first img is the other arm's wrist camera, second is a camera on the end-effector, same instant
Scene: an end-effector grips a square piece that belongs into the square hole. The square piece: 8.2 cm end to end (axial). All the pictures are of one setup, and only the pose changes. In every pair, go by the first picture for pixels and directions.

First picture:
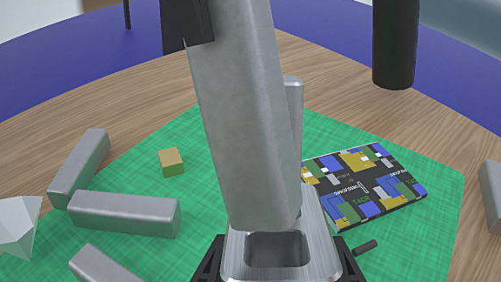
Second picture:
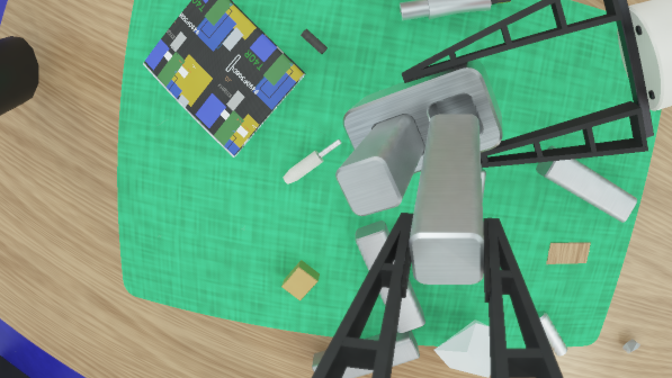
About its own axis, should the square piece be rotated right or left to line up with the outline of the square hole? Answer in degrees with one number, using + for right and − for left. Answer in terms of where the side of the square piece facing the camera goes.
20
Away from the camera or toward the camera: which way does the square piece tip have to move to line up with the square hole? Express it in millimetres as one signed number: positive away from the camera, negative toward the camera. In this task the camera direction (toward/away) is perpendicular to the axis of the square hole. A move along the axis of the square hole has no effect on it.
0.2
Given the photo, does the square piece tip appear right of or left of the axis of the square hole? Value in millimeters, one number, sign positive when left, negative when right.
2.8
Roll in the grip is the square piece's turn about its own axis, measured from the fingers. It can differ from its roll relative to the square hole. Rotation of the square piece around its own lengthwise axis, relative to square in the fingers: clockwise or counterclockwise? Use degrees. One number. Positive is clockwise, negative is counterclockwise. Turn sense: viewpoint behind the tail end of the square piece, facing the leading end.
-5
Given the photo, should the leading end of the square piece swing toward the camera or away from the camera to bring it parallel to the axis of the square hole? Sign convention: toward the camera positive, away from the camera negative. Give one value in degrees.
0
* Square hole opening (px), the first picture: x=276, y=247
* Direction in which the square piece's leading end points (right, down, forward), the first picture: [0.17, 0.89, 0.43]

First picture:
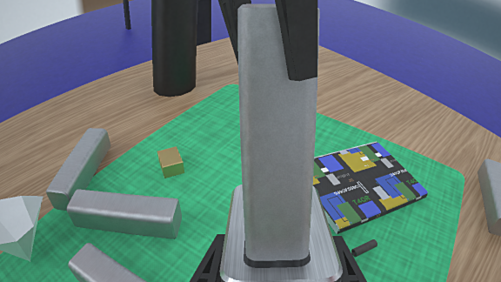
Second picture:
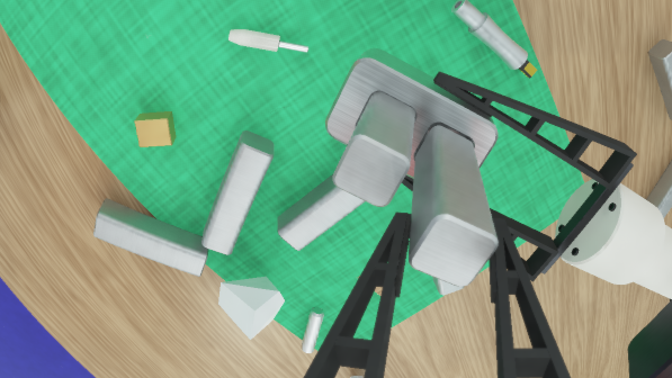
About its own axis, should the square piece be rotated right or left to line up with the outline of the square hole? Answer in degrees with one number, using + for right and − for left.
0
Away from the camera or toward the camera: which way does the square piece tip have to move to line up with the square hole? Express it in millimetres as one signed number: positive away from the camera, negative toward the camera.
0.0
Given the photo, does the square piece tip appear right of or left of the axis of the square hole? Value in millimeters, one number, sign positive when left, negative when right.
-0.1
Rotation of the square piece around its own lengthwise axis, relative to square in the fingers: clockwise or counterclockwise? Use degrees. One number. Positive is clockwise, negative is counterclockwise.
27
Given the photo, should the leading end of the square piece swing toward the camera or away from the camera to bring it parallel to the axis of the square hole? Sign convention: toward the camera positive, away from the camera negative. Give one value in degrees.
0
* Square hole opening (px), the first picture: x=276, y=247
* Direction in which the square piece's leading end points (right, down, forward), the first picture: [-0.01, 0.91, 0.42]

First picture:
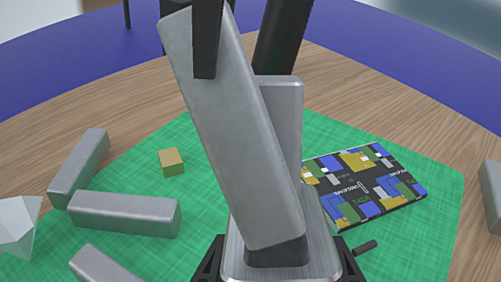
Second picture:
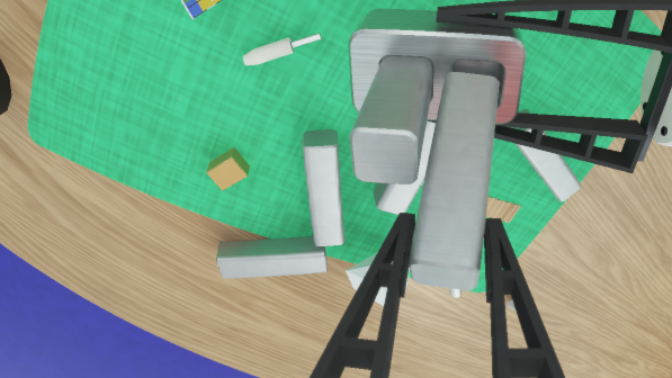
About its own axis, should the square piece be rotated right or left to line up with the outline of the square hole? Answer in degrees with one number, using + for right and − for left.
0
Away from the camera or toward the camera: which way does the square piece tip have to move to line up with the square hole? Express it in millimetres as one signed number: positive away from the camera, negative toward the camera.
-2.4
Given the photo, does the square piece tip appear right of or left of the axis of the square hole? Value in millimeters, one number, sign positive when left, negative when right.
-0.1
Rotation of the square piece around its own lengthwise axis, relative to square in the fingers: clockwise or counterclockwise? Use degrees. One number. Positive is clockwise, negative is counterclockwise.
-1
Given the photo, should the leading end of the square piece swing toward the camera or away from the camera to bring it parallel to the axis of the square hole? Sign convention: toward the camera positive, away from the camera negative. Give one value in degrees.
-4
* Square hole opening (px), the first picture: x=276, y=247
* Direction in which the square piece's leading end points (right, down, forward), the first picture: [0.32, 0.88, 0.34]

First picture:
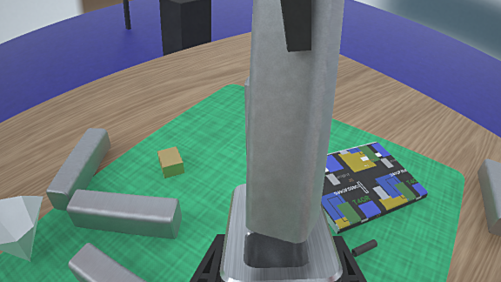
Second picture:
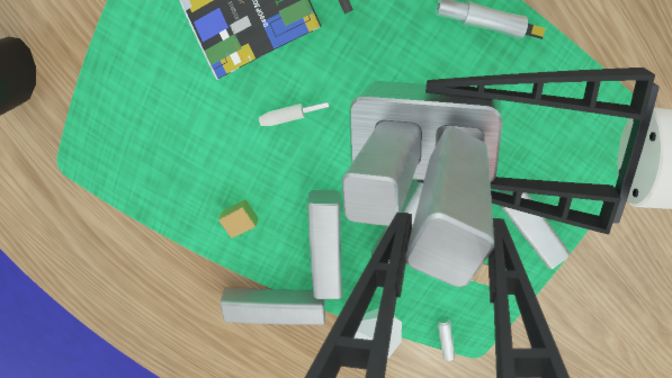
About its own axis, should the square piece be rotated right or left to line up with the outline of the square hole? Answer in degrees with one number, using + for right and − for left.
24
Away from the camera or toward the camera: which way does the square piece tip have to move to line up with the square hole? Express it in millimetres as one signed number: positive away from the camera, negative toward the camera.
0.0
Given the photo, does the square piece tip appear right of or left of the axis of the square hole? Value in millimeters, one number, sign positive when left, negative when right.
-2.5
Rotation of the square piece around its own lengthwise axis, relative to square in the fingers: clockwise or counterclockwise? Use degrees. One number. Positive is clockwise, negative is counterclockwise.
24
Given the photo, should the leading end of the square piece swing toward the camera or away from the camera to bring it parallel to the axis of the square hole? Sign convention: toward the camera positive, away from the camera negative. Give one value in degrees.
2
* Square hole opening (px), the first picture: x=276, y=247
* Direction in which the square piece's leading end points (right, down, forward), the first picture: [-0.06, 0.89, 0.45]
